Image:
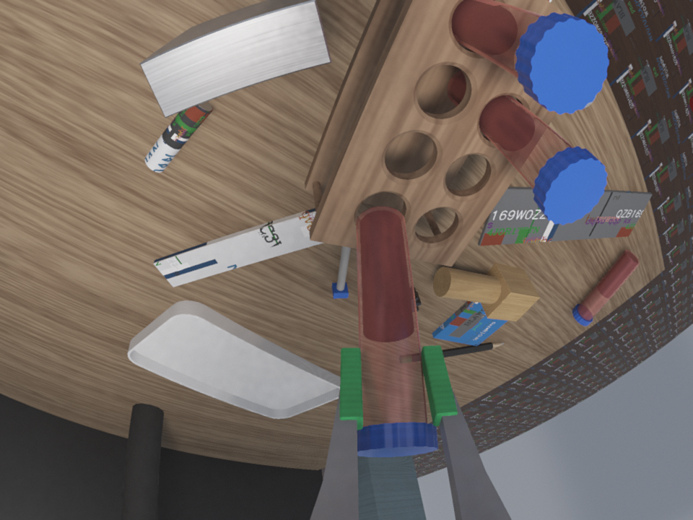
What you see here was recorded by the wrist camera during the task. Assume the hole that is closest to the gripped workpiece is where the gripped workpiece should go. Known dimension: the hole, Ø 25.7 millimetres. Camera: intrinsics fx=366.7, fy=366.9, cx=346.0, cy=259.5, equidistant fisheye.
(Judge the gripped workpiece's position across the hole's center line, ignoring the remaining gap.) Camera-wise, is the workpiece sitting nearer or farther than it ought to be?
nearer
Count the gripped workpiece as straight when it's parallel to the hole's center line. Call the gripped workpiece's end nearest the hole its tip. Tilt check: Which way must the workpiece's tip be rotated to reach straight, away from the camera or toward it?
The tip must be rotated 5° away from the camera.
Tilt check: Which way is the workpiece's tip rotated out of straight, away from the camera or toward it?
The tip is rotated 5° toward the camera.
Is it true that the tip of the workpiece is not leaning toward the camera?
No
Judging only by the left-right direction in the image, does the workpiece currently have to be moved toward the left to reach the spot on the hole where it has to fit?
No
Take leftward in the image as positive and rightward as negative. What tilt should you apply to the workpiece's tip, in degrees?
10°
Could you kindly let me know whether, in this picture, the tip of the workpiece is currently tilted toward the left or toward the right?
The tip is tilted toward the right.
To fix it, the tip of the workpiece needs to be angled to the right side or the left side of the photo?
It needs to be angled to the left side.
